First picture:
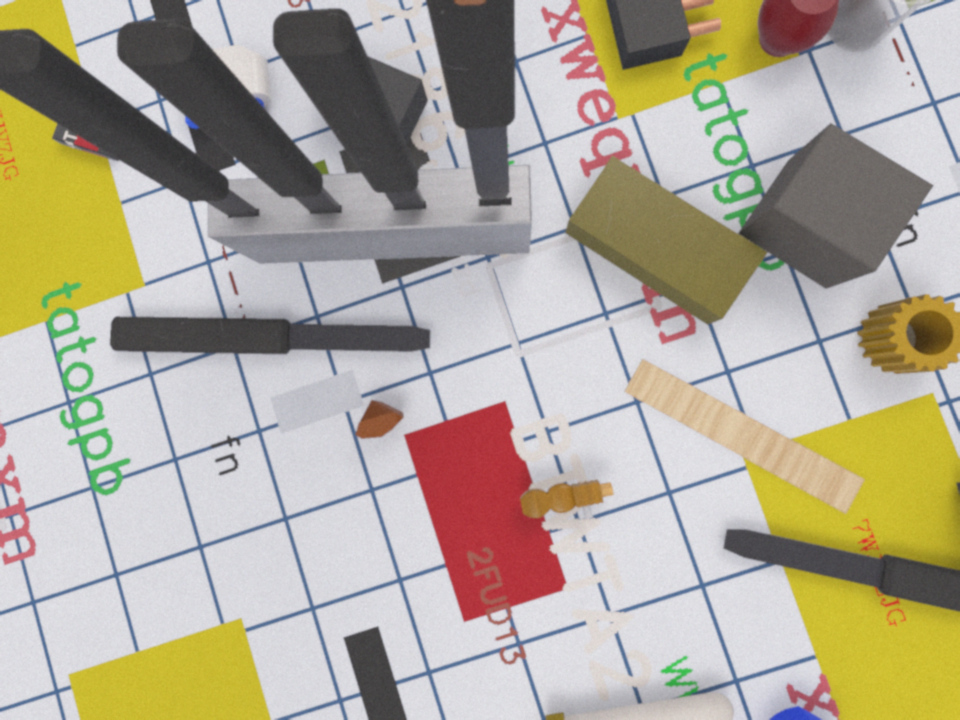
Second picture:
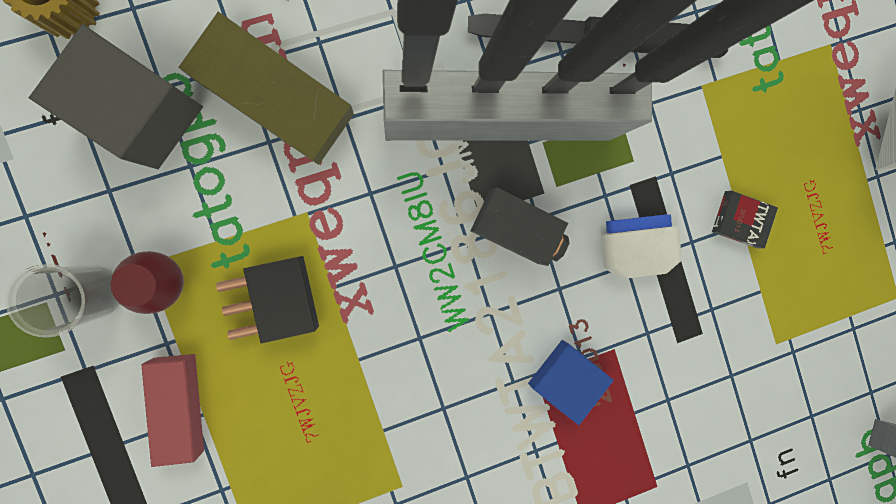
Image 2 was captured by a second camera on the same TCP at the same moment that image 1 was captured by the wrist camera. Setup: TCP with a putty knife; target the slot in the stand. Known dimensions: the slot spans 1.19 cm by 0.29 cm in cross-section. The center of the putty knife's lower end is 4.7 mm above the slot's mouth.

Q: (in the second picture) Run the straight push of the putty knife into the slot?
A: Yes. It's lined up and straight, so push it straight in.
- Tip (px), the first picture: (494, 197)
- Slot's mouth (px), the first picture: (495, 201)
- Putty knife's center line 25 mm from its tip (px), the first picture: (490, 170)
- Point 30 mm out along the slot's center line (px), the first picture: (491, 169)
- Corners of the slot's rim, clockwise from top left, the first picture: (478, 198), (511, 197), (512, 205), (478, 206)
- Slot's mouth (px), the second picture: (413, 88)
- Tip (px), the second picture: (414, 85)
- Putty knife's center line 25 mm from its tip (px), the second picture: (417, 64)
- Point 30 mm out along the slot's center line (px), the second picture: (417, 64)
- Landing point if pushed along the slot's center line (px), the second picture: (414, 88)
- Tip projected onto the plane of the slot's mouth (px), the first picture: (494, 202)
